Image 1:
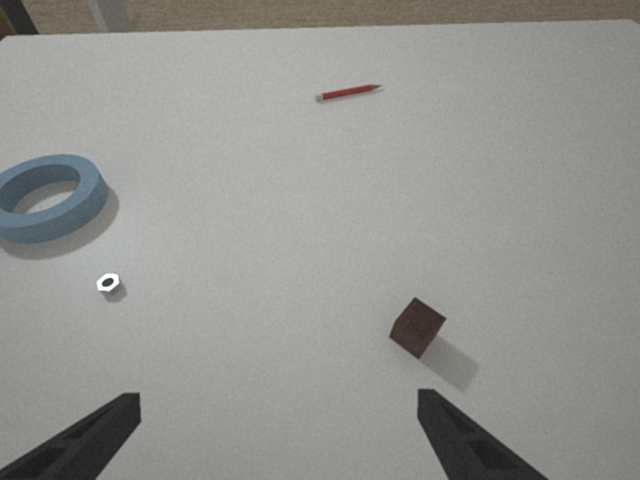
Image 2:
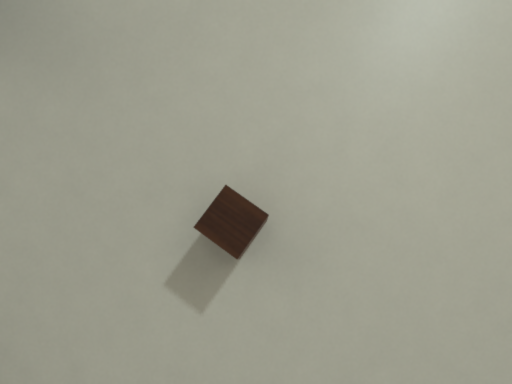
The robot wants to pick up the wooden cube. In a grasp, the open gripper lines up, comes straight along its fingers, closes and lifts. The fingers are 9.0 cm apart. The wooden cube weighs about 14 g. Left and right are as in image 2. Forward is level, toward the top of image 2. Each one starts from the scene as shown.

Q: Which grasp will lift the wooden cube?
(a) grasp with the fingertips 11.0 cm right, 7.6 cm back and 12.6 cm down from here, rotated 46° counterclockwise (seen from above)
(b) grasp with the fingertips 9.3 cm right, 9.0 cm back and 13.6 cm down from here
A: (a)
